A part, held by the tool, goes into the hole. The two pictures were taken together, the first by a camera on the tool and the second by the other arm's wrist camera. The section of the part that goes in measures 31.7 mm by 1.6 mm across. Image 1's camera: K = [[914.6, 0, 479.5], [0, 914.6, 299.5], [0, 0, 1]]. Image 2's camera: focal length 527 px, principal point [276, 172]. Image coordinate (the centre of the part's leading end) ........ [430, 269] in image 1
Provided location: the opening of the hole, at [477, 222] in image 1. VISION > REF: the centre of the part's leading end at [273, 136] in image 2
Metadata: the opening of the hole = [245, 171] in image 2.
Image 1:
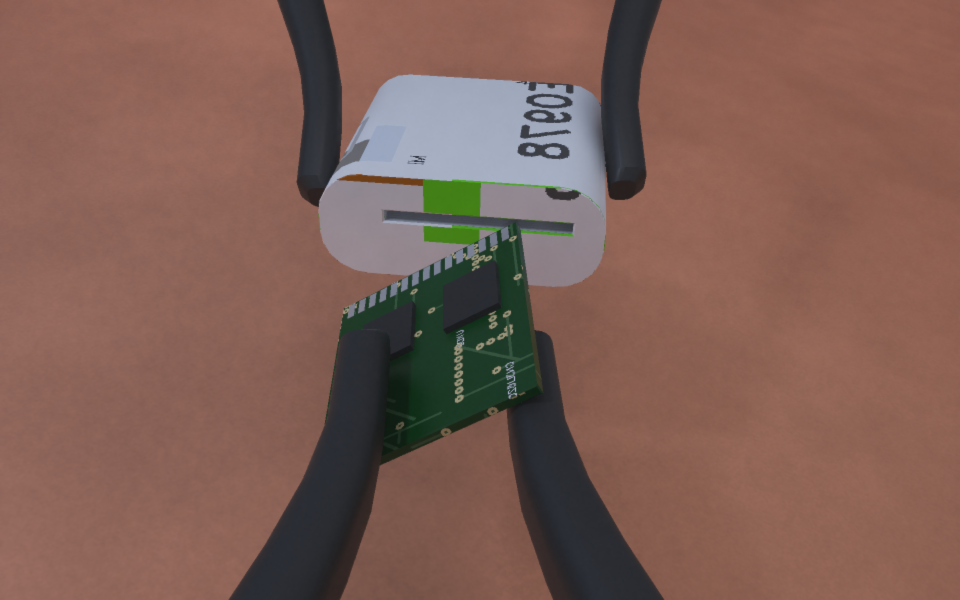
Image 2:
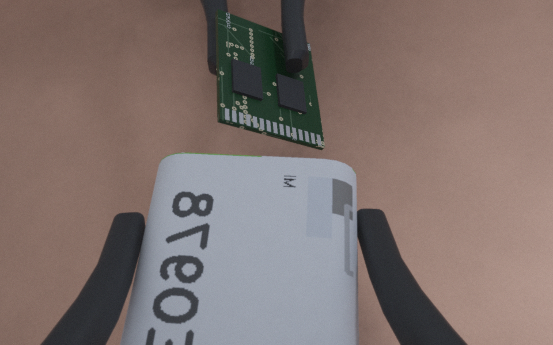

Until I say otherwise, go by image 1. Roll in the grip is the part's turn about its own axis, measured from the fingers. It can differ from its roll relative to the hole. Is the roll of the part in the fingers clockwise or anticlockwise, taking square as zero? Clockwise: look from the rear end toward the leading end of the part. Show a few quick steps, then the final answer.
Across its leading end, its midline runs from [346, 311] to [518, 225]
Square in the fingers, that would run from [329, 268] to [529, 269]
So it's rolled about 31° anticlockwise
Answer: anticlockwise

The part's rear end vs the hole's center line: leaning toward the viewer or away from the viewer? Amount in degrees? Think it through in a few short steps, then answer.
Leading end at [430, 269]
30 mm back along its center line: [426, 388]
If it were straight, that would be at [395, 389]
The difference has a component of 6.9 px toward the viewer
At about 5.77 px/mm, that's 6.9 / 5.77 = 1.2 mm
Its rear end leans asin(1.2 / 30) = 2° that way, so its leading end points away from the viewer
Answer: toward, 2°

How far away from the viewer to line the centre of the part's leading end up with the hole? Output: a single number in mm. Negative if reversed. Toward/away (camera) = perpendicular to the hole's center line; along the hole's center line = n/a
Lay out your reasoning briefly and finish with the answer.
Image 1: leading end at [430, 269], hole at [477, 222]
Image 2: leading end at [273, 136], hole at [245, 171]
Let g be the gap along the axis, d the offset away from image 1's camera, and s the offset to the right in image 1
s ≈ -5.7 mm
In image 1 it looks 8.8 mm out along the axis: 0.5 g + 0.87 d + 0.03 s = 8.8
In image 2 it looks 10.3 mm out along the axis: 0.85 g - 0.49 d - 0.17 s = 10.3
Solving: g = 12.7 mm, d = 3.0 mm
Answer: -3.0

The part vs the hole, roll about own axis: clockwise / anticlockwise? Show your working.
Across its leading end, its midline runs from [346, 311] to [518, 225]
Matched to the hole, that would run from [329, 268] to [529, 269]
So it's rolled about 31° anticlockwise
Answer: anticlockwise

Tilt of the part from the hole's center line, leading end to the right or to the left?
left

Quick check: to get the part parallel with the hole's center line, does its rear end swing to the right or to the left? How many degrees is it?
left, 8°
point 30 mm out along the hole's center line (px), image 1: [454, 326]
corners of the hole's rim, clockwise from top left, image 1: [383, 210], [573, 224], [572, 234], [383, 221]
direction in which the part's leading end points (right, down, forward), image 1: [-0.03, -0.55, 0.83]
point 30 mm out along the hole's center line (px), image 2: [255, 80]
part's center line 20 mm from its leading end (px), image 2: [268, 78]
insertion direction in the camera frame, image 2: [-0.07, 0.85, -0.53]
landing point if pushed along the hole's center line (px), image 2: [270, 177]
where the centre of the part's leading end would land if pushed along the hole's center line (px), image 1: [441, 229]

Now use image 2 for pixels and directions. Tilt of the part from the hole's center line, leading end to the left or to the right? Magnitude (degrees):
right, 8°

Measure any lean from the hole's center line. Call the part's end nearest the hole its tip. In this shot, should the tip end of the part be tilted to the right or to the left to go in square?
It should be tilted to the left.
